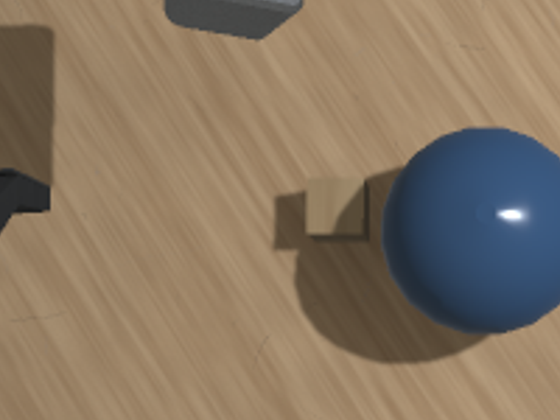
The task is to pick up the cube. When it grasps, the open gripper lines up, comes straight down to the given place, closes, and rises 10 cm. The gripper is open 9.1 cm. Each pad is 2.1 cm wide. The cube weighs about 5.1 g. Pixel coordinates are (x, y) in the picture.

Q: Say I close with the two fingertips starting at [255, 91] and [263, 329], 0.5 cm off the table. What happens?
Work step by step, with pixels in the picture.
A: Way in: clear.
Between the pads: nothing. They close 0.9 cm to the side of it.
Answer: The fingers miss it, and close on air.
